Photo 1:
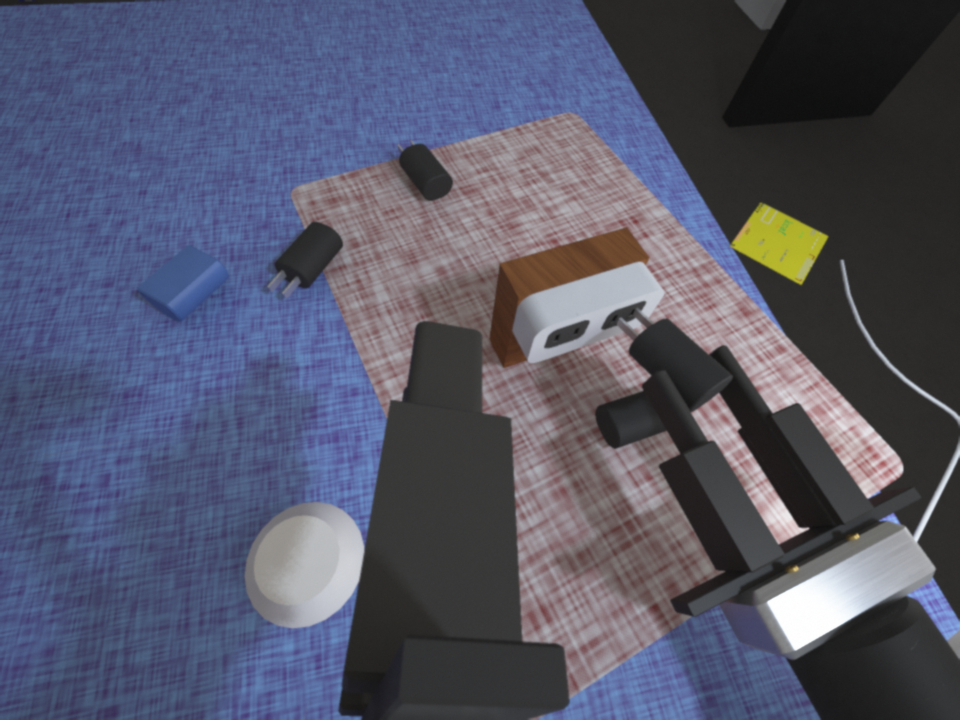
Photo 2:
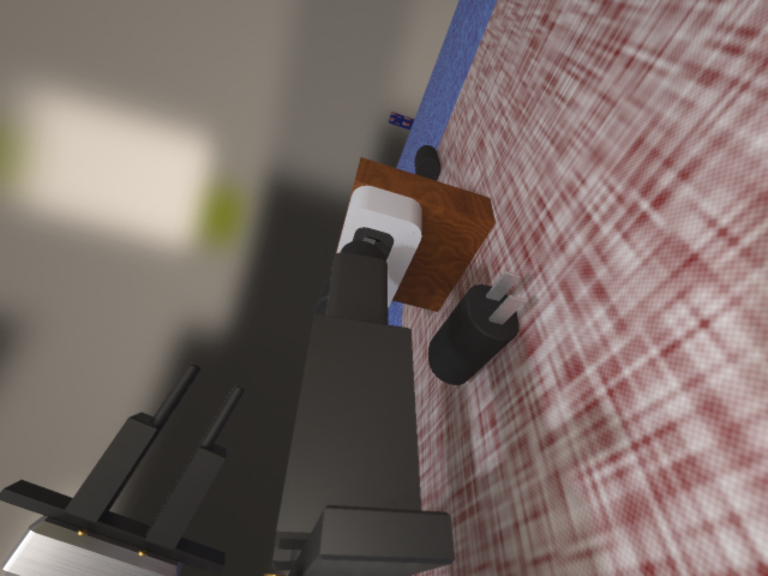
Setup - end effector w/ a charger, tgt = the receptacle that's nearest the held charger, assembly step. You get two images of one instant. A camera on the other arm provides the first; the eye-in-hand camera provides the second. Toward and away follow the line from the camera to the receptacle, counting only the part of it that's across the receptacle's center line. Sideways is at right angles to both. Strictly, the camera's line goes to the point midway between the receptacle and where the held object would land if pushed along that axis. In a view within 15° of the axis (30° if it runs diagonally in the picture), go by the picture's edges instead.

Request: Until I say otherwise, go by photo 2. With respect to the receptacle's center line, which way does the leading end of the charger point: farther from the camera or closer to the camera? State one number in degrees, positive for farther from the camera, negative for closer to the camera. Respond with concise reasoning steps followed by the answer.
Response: Leading end at (367, 249)
10 mm back along its center line: (363, 258)
If it were straight, that would be at (365, 261)
The difference has a component of 2.7 px closer to the camera
At about 1.39 px/mm, that's 2.7 / 1.39 = 1.9 mm
Its tail end leans asin(1.9 / 10) = 11° that way, so its leading end points farther from the camera
So: 11
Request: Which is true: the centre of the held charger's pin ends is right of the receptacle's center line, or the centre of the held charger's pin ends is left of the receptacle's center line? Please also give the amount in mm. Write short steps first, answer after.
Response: Leading end at (367, 249), receptacle at (370, 248)
Gap along the axis ≈ 1.7 mm
Pushed straight in, it lands at (367, 247)
Its miss has a component of 3.5 px left
Scale that way ≈ 1.81 px/mm
Offset = 3.5 / 1.81 = 1.9 mm
So: 1.9 mm left
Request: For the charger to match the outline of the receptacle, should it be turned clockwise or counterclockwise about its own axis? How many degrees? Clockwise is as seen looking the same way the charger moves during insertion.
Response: 3° clockwise
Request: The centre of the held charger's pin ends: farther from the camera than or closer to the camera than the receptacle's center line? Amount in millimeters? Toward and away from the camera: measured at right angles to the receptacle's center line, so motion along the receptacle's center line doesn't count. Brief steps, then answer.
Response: Photo 2: leading end at (367, 249), receptacle at (370, 248)
Photo 1: leading end at (626, 315), receptacle at (623, 315)
Let g be the gap along the axis, d the offset away from photo 2's camera, and s the offset to the right in photo 2
s ≈ -1.9 mm
In photo 2 it looks 0.6 mm out along the axis: 0.65 g + 0.76 d + 0.01 s = 0.6
In photo 1 it looks 1.0 mm out along the axis: 0.93 g - 0.17 d + 0.33 s = 1.0
Solving: g = 1.6 mm, d = -0.6 mm
So: 0.6 mm closer
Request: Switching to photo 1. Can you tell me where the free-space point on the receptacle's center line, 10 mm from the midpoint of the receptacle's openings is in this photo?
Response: (632, 329)
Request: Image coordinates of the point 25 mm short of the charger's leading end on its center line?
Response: (657, 344)
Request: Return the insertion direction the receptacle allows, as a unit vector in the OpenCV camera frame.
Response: [-0.38, -0.82, 0.43]
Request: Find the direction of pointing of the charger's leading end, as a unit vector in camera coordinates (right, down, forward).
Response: [-0.54, -0.70, 0.47]
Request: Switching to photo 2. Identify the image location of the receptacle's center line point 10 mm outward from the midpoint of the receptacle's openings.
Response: (368, 260)
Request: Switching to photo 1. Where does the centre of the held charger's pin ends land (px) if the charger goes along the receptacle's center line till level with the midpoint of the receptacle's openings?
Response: (625, 313)
